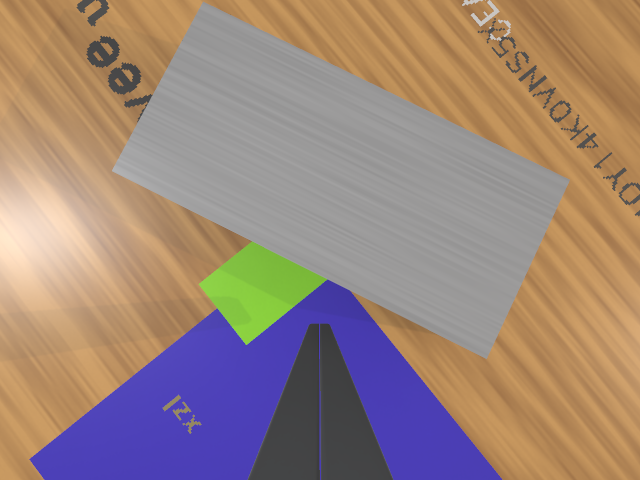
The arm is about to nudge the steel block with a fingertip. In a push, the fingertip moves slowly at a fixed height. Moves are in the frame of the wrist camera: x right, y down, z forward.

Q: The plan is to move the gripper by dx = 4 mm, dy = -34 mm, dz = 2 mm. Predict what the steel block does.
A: It slides along with almost no turn.

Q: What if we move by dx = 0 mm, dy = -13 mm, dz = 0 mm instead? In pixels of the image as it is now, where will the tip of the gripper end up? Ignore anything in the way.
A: [319, 285]

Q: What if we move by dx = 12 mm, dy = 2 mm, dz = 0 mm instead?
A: [364, 341]
